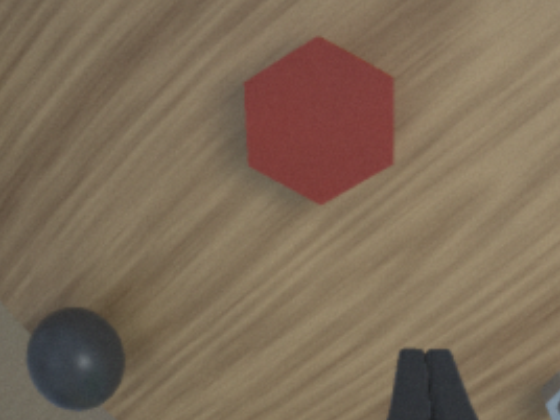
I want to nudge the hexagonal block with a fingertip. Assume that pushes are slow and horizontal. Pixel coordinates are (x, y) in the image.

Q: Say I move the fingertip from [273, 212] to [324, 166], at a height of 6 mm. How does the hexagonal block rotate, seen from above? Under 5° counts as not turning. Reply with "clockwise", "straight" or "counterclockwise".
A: counterclockwise
